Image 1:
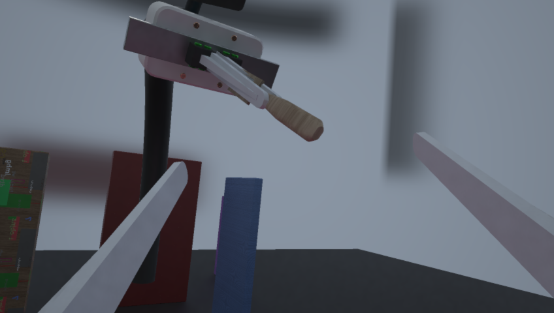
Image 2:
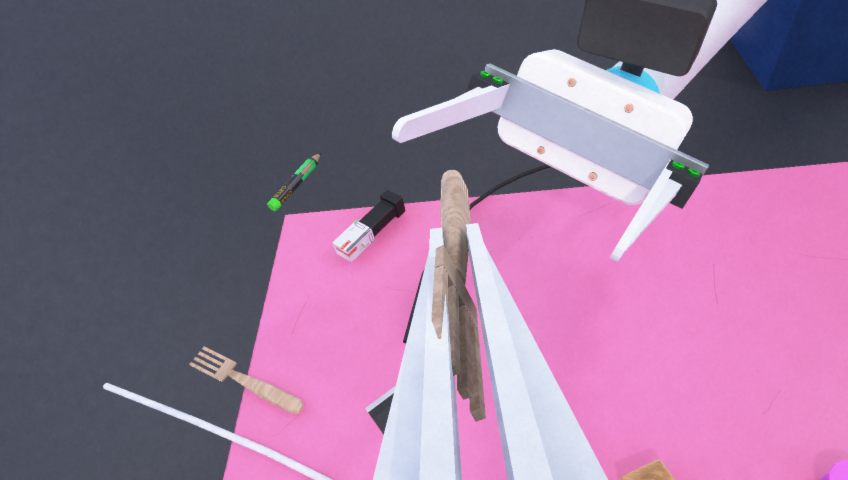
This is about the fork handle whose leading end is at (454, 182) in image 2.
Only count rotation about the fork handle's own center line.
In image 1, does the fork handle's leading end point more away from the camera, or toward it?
Toward

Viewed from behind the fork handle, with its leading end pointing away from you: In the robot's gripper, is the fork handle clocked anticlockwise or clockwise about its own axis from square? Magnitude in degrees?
Anticlockwise, 19°

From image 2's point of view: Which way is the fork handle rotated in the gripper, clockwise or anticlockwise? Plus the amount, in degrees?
Anticlockwise, 19°
